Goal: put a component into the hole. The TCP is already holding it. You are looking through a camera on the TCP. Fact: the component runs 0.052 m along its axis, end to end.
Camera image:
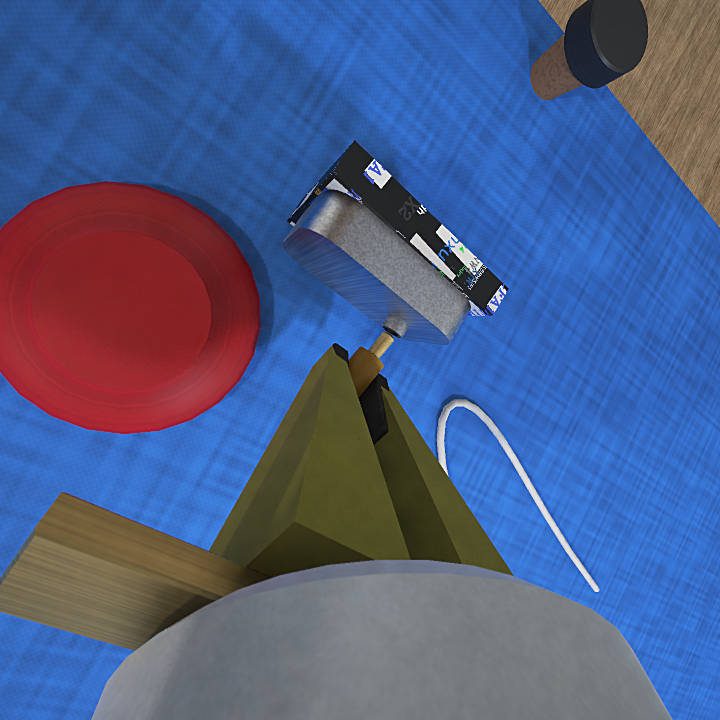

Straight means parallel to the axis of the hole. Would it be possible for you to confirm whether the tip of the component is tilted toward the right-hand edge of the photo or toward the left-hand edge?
It is tilted toward the right-hand edge.
